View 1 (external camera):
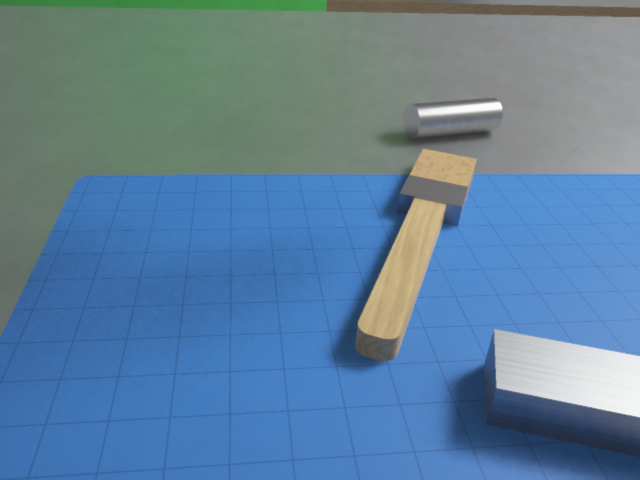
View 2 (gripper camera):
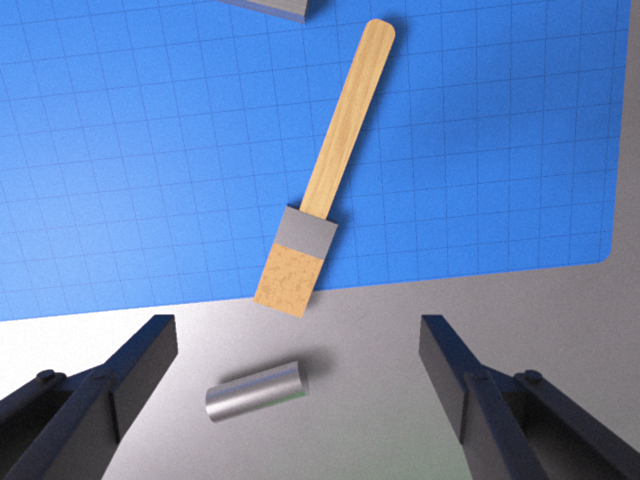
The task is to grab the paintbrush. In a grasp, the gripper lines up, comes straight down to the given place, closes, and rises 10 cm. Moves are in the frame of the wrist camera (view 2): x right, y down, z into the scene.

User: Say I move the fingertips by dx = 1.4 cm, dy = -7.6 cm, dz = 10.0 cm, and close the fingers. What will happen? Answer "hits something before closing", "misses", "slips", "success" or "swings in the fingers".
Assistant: success

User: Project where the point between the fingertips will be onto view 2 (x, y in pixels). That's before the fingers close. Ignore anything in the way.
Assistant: (327, 179)
